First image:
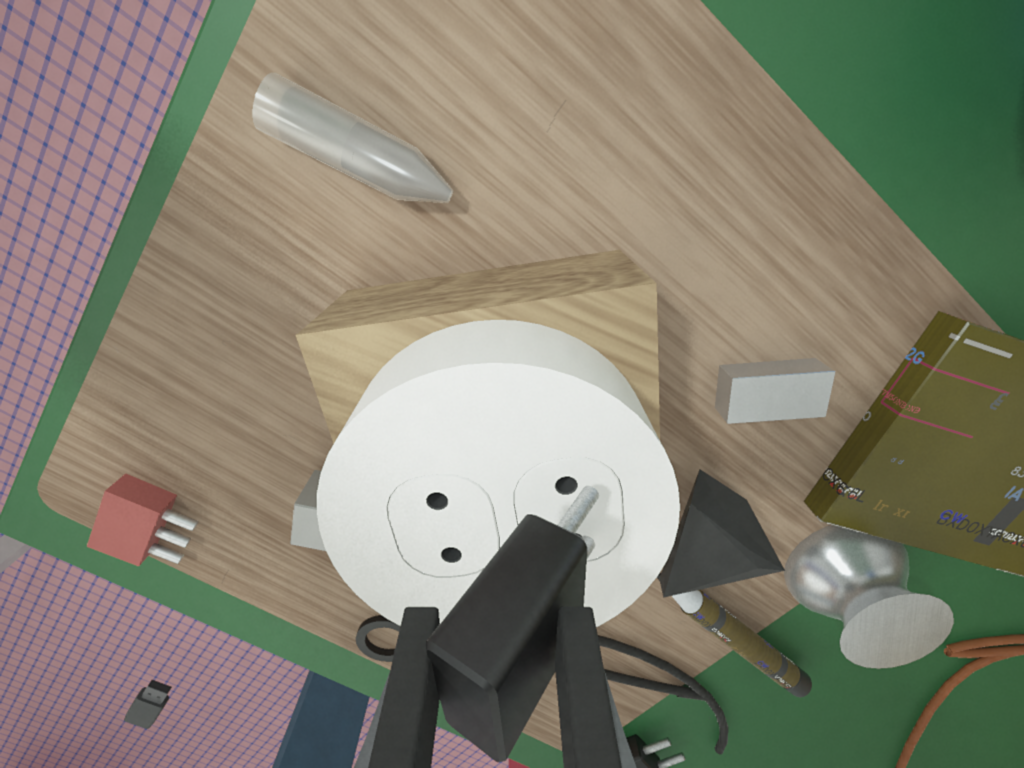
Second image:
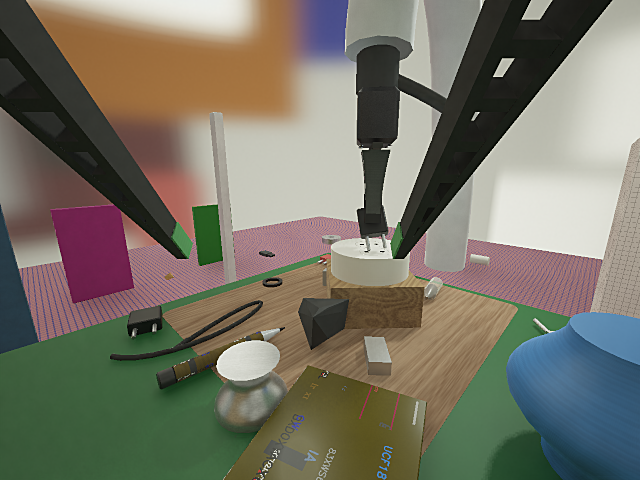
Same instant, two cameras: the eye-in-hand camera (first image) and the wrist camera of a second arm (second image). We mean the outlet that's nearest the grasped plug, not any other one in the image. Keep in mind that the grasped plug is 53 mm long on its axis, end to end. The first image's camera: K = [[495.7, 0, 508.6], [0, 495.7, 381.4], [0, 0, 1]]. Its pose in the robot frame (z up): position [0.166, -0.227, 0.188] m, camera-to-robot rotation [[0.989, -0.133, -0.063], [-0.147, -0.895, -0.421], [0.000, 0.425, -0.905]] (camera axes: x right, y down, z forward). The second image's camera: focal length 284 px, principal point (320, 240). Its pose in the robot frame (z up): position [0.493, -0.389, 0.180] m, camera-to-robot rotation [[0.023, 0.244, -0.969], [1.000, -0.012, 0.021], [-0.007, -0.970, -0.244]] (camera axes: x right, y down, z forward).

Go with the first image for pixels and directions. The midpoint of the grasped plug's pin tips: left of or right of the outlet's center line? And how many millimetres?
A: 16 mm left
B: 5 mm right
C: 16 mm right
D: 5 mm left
B

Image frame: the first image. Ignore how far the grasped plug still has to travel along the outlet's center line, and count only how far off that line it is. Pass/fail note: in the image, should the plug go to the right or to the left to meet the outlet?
To the left

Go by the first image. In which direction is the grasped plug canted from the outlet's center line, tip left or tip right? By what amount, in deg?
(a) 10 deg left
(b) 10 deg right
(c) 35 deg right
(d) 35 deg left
c

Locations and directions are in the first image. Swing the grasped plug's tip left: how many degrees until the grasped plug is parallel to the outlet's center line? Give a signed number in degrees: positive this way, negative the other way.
35

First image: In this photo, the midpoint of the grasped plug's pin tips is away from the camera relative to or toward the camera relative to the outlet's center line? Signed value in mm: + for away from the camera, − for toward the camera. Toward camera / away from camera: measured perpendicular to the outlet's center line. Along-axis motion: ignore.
-2

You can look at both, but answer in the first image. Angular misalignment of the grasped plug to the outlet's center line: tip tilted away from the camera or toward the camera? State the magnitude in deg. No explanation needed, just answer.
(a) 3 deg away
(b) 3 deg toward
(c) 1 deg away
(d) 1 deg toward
b

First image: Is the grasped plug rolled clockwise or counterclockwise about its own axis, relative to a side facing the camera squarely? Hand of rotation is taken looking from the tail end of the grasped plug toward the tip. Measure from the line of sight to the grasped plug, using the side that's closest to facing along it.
Counterclockwise

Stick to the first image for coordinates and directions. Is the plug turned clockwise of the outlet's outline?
Yes.
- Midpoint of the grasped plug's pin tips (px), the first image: (590, 516)
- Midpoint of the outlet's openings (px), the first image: (569, 514)
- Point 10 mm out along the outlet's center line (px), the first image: (574, 541)
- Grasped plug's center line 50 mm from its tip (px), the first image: (473, 695)
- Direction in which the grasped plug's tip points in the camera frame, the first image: [0.55, -0.50, 0.67]
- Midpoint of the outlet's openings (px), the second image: (374, 251)
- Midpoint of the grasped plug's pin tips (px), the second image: (377, 249)
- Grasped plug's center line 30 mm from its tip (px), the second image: (372, 226)
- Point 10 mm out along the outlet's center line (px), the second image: (374, 243)
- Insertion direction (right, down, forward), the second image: [0.01, 0.97, 0.24]
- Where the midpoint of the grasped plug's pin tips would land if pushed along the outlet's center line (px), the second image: (376, 252)
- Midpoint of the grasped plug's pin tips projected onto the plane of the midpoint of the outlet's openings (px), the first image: (588, 506)
